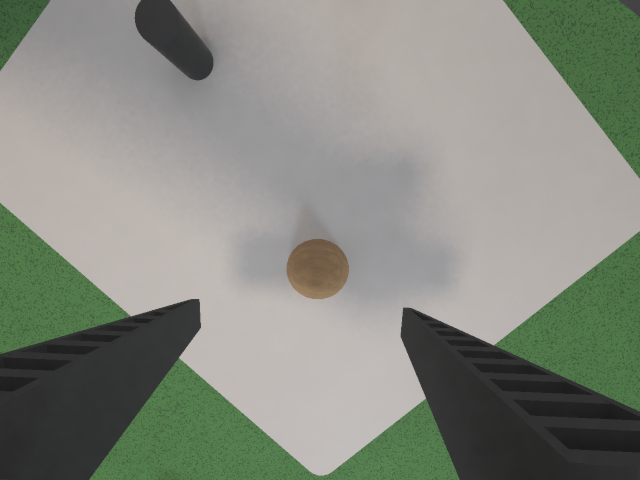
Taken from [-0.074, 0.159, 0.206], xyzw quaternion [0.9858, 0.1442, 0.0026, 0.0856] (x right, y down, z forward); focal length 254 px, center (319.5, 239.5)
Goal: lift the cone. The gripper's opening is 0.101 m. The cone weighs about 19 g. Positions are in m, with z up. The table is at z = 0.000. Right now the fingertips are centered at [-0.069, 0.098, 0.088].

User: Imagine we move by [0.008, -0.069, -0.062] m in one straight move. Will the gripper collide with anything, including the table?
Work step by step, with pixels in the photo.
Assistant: Path of the gripper's tip: [300, 317] to [293, 361]
Height above the table: 0.088 m to 0.025 m
Nothing is in the way.
Answer: No

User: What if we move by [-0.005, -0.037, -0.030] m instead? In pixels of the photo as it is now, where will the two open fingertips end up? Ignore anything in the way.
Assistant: [203, 341] and [361, 348]

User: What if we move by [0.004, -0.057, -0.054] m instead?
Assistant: [223, 350] and [358, 356]
